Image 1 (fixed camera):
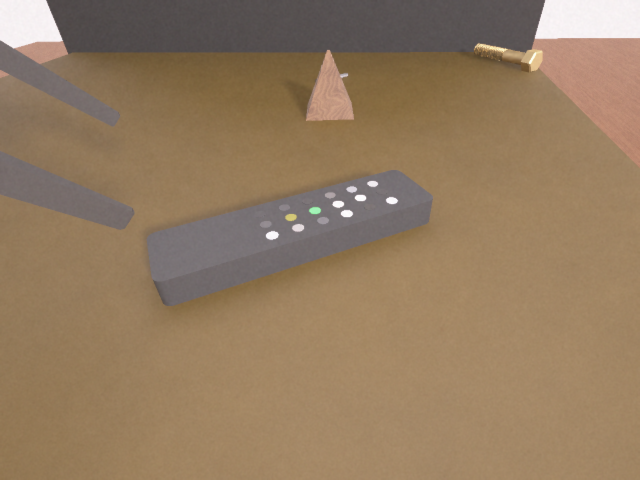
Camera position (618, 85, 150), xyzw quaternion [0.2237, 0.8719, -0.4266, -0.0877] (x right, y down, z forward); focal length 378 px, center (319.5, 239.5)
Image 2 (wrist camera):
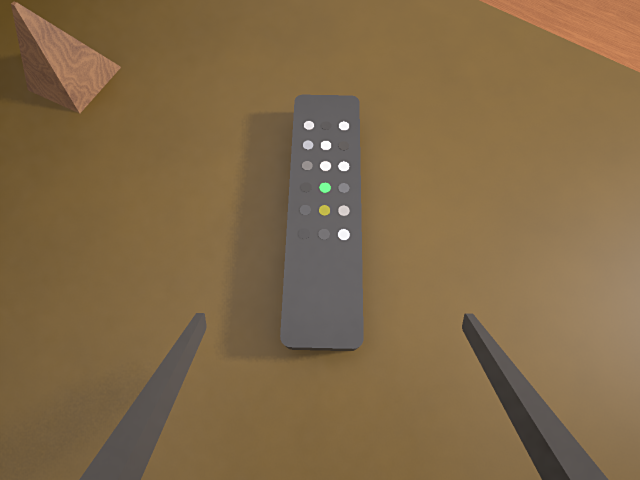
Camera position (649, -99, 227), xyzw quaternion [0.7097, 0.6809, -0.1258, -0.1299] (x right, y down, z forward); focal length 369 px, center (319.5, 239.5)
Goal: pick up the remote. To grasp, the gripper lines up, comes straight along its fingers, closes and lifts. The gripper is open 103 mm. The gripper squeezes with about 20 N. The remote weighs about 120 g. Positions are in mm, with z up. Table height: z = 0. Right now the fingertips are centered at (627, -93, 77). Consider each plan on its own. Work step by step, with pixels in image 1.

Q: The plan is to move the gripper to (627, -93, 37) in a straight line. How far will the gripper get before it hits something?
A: Path of the gripper's tip: (122, 158) to (150, 230)
Height above the table: 77 mm to 37 mm
Nothing is in the way.
Answer: All the way

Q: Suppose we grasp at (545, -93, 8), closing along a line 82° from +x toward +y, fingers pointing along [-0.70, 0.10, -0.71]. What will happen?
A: Open fingertips: (278, 189) and (328, 281)
Their height above the table: 8 mm
Way in: clear.
The fingers overlap it by 18 mm from their tips.
Width at the pads: 46 mm
Once gripped, the pads press on it about 5° from head-on.
Weight: about 120 g
Center of mass: (298, 227)
The pads can hold that.
Answer: It's held firmly, and lifts cleanly.

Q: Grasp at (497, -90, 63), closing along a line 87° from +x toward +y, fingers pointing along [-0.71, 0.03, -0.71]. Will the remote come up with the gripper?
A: Open fingertips: (330, 103) and (426, 164)
Their height above the table: 63 mm
Way in: clear.
Between the pads: nothing. They close 60 mm to the side of it.
Answer: No.

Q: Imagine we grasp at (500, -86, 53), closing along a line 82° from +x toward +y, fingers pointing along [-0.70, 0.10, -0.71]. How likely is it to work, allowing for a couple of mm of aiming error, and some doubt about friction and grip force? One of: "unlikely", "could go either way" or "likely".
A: Open fingertips: (337, 119) and (415, 190)
Their height above the table: 53 mm
Way in: clear.
Between the pads: nothing. They close 45 mm to the side of it.
Answer: unlikely
